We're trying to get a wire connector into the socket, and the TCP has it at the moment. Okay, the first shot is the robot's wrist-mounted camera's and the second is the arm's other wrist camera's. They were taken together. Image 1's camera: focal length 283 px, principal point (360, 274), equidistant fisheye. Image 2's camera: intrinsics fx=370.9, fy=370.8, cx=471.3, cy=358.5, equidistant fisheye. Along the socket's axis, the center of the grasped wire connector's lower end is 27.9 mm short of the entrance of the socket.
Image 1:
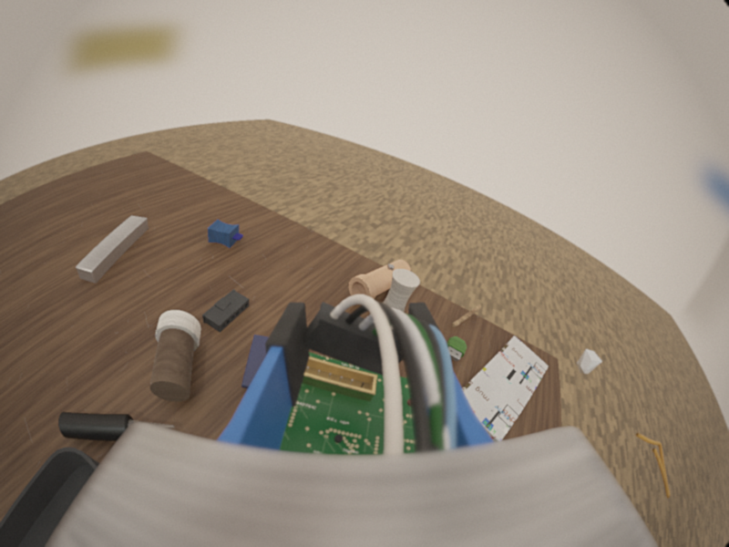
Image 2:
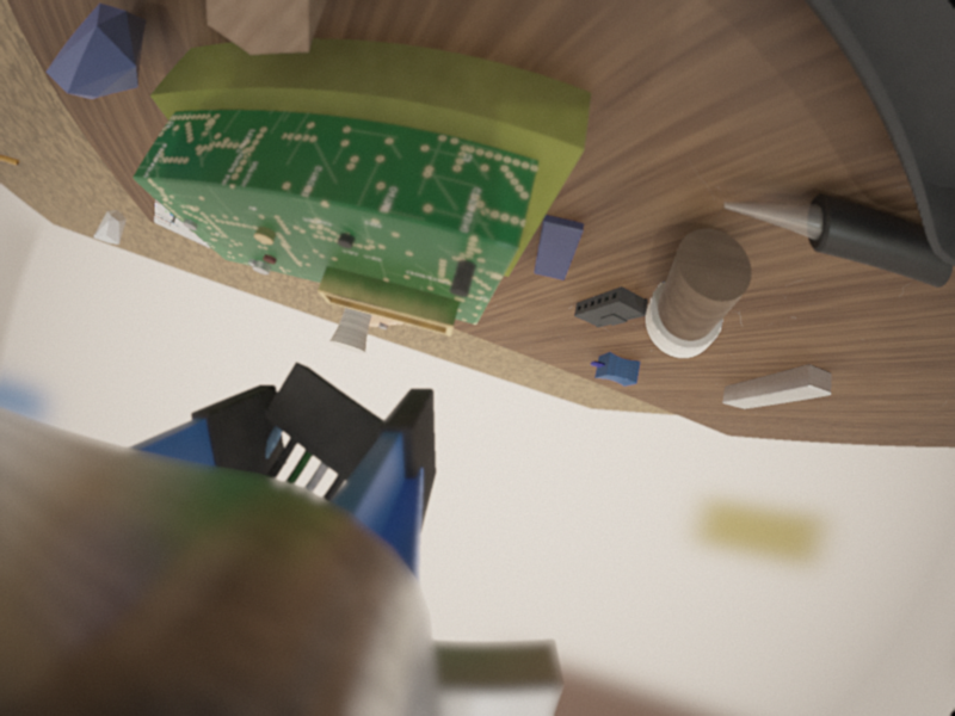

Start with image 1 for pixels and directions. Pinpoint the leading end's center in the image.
(345, 354)
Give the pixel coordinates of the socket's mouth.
(336, 373)
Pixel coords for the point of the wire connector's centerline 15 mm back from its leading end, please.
(363, 335)
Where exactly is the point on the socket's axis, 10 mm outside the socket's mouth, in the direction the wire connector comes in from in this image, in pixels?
(340, 363)
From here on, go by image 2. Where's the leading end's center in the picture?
(352, 399)
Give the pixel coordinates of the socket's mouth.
(385, 314)
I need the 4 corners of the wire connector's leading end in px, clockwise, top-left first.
(296, 360), (308, 366), (412, 438), (407, 439)
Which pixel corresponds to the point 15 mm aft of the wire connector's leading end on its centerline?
(325, 444)
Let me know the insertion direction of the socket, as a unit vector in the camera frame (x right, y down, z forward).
[0.25, -0.95, 0.17]
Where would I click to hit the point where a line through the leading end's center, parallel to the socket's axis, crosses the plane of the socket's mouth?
(380, 306)
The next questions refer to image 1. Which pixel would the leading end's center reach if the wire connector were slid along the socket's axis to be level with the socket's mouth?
(333, 387)
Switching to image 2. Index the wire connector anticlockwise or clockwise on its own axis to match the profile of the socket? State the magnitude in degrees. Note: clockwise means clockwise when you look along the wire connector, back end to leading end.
Clockwise, 8°
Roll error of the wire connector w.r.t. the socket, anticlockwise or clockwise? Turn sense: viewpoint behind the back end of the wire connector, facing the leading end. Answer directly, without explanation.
Anticlockwise
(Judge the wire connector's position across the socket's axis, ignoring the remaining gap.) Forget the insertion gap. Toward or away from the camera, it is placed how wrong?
Too much toward the camera
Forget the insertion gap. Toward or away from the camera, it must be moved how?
Away from the camera
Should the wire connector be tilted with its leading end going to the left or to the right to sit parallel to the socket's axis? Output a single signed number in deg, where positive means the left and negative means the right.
17
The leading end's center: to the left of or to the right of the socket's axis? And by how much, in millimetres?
Left, 1.9 mm
